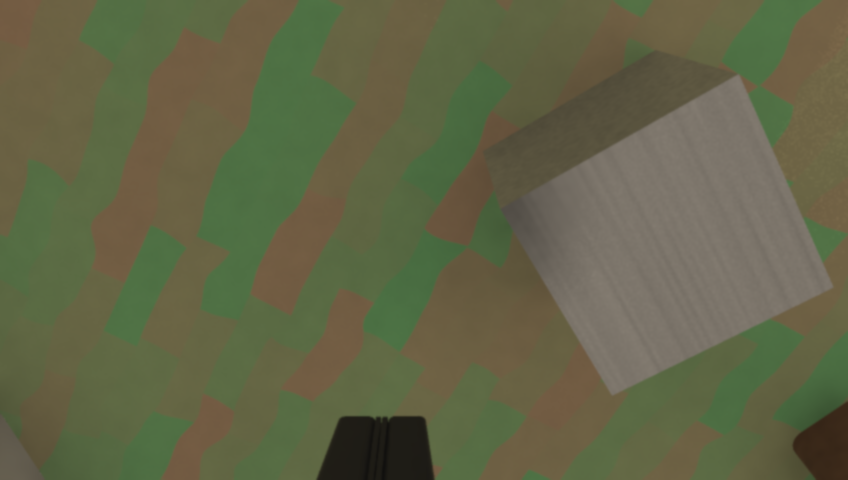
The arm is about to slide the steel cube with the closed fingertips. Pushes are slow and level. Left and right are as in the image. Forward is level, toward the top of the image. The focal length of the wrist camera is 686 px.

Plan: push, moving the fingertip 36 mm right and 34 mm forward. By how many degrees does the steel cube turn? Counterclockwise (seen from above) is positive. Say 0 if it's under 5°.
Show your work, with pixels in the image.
The push goes from (383, 450) to (595, 283).
In the image, it goes mostly right.
The center of mass is at (635, 210). Projected to the push's height, it's at (656, 233).
The push's line passes through the center of mass.
Pushing right, through the center of mass, slides it with almost no turn.
Answer: 0
